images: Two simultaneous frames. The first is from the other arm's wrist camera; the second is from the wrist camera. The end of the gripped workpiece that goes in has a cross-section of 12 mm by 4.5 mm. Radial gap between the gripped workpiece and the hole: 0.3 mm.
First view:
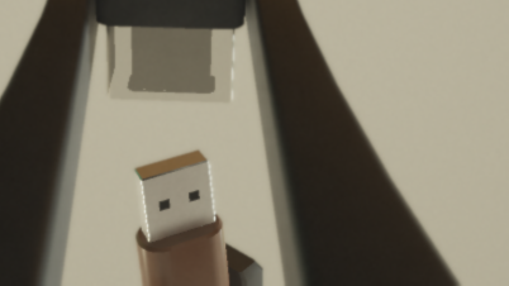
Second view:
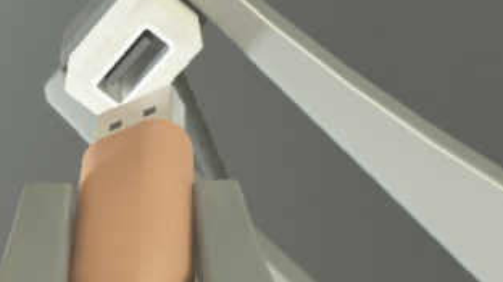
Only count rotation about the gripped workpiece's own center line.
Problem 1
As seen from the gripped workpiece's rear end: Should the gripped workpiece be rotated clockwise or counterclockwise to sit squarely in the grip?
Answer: clockwise

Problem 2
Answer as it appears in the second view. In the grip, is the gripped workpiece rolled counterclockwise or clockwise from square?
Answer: counterclockwise

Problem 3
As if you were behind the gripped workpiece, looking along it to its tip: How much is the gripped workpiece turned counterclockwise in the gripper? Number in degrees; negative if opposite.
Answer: 26

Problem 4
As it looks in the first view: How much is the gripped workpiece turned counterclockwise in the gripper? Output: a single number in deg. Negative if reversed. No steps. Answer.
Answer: -26
